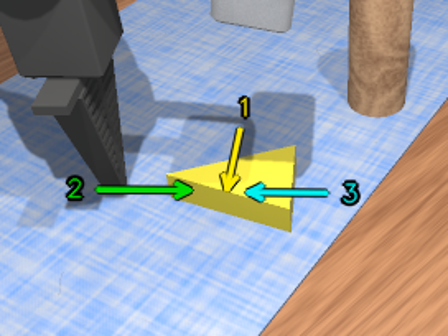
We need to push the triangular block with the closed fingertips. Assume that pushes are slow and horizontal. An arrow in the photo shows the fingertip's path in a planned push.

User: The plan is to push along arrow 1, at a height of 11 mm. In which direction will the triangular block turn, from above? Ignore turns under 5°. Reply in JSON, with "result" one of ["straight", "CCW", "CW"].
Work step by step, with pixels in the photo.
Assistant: The push goes from (240, 129) to (227, 189).
In the photo, it goes mostly down.
The center of mass is at (251, 187).
The push's line passes left of the center of mass.
Pushing down, left of the center of mass, turns it counterclockwise.
Answer: {"result": "CCW"}
